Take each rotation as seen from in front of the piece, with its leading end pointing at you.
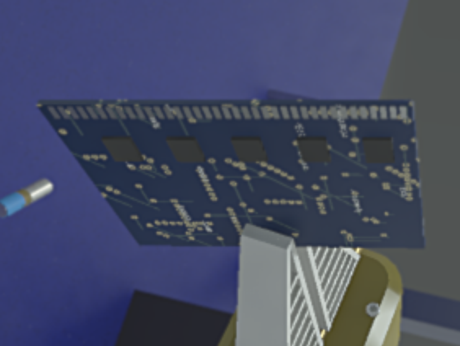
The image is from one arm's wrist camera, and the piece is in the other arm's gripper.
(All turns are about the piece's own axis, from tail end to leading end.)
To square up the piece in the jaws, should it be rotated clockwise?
Yes

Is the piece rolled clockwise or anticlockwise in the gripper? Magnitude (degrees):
Anticlockwise, 16 degrees
